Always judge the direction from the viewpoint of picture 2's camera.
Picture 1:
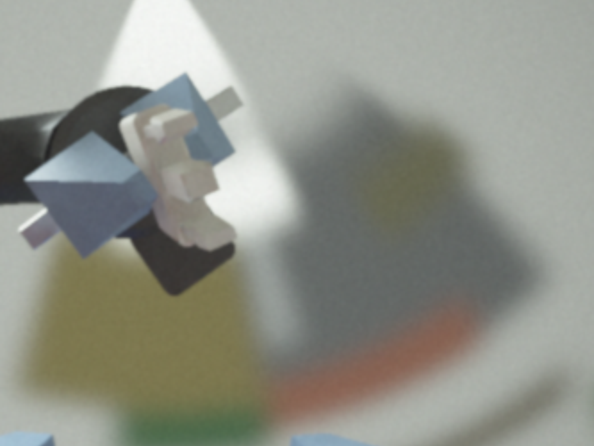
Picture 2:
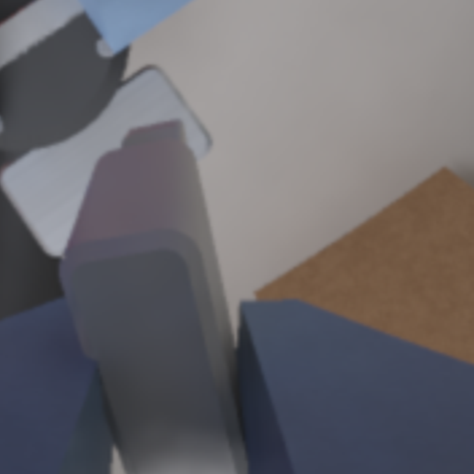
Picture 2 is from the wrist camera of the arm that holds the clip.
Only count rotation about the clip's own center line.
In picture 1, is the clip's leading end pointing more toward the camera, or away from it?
Toward

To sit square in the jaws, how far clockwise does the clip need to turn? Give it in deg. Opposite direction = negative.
12

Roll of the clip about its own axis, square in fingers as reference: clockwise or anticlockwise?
Anticlockwise
